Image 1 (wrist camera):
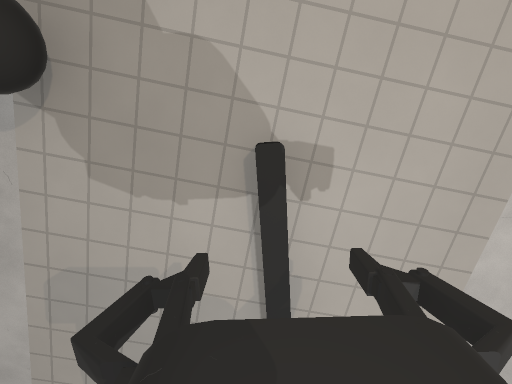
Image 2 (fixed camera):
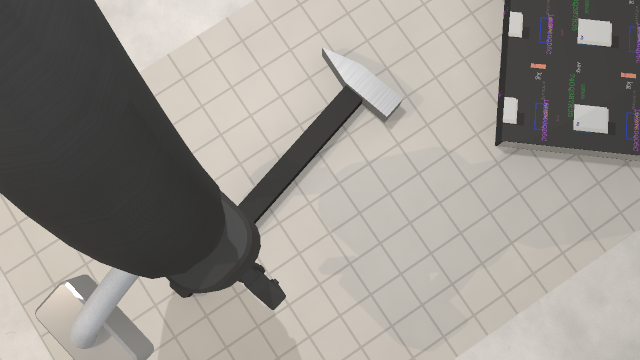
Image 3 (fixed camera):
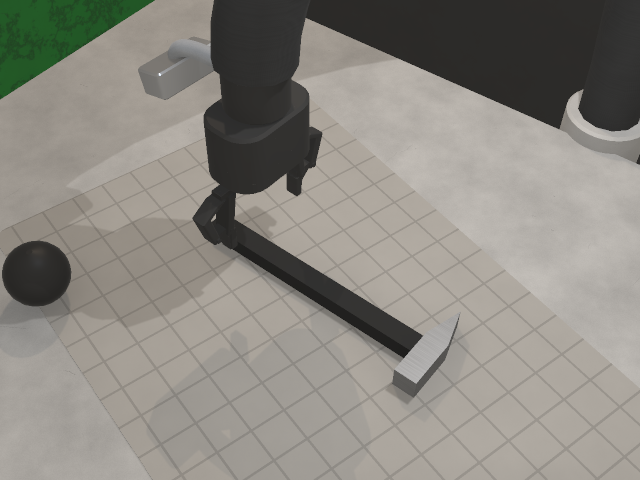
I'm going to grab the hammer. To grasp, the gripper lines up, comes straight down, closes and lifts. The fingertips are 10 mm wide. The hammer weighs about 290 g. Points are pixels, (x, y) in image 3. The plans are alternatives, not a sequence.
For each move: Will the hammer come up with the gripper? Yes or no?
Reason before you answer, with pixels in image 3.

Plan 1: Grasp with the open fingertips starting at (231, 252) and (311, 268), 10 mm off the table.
Way in: a finger hits the hammer at (310, 268).
Answer: No

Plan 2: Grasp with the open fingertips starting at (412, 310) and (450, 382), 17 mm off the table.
Way in: clear.
The fingers overlap it by 5 mm from their tips.
Width at the pads: 29 mm
Once gripped, the pads press on it about 5° from head-on.
Weight: about 290 g
Center of mass: (408, 344), 21 mm horizontally from the middle of where it's gripped
The pads can hold that.
Answer: Yes

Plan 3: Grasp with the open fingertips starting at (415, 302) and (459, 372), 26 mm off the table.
Way in: clear.
Between the pads: nothing. They close 4 mm short of it.
Answer: No

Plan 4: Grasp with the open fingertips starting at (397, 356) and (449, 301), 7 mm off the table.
Way in: clear.
The fingers overlap it by 9 mm from their tips.
Width at the pads: 18 mm
Once gripped, the pads press on it head-on.
Weight: about 290 g
Center of mass: (408, 344), 3 mm horizontally from the middle of where it's gripped
The pads can hold that.
Answer: Yes

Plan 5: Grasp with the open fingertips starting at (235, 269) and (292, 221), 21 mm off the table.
Way in: clear.
Between the pads: nothing. They close 5 mm short of it.
Answer: No
